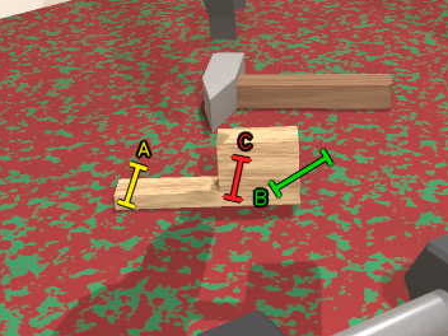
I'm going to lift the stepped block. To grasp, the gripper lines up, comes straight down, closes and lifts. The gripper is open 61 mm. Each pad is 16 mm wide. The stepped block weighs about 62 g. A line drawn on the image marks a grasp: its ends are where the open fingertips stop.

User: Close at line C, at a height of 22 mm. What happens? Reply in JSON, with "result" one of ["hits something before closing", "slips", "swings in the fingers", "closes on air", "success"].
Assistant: {"result": "success"}
